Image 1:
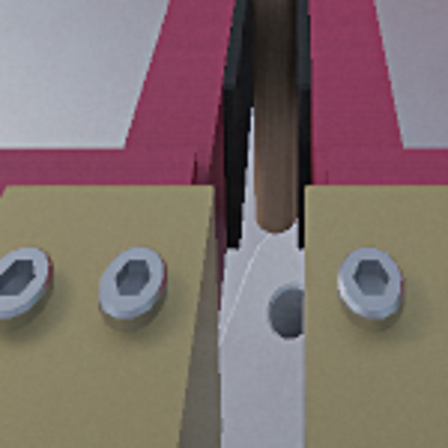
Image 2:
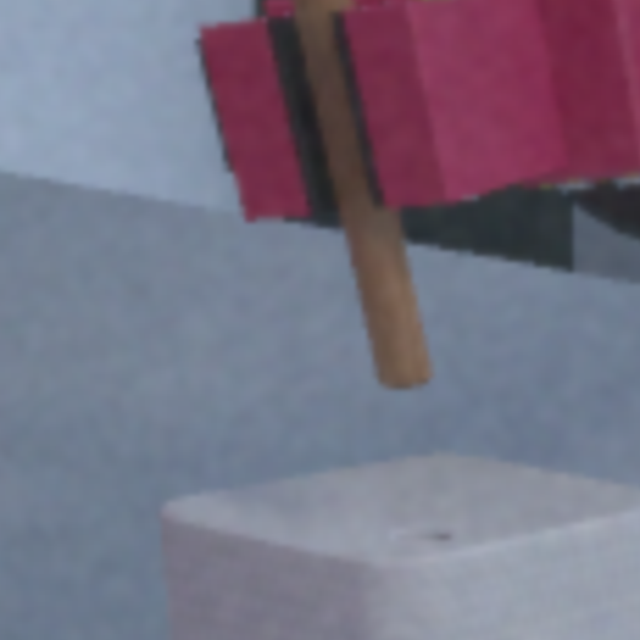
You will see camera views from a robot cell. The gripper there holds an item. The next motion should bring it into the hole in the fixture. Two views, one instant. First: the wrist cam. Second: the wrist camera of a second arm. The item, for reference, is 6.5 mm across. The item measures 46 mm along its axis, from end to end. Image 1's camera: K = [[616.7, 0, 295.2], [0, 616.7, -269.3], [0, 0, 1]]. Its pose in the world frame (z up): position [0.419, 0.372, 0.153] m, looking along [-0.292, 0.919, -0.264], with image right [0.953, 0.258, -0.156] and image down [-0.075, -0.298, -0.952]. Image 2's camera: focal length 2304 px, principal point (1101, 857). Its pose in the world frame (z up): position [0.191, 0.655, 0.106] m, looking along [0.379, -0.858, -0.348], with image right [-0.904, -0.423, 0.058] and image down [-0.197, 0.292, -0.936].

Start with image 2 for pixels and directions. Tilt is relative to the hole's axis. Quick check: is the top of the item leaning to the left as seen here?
Yes.
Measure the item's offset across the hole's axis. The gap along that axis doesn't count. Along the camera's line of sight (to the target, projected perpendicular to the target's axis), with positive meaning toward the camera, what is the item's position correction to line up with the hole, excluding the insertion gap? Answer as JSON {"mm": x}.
{"mm": -0.8}
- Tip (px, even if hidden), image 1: (276, 217)
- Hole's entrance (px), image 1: (291, 310)
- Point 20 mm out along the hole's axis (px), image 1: (270, 217)
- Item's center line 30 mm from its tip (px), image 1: (274, 46)
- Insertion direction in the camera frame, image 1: [0.16, 0.95, 0.26]
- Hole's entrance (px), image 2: (422, 533)
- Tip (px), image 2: (407, 385)
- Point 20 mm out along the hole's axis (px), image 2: (415, 370)
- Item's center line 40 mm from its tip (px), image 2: (330, 35)
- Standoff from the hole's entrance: 18.3 mm
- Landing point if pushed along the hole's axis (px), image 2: (414, 535)
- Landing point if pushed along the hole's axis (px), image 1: (294, 301)
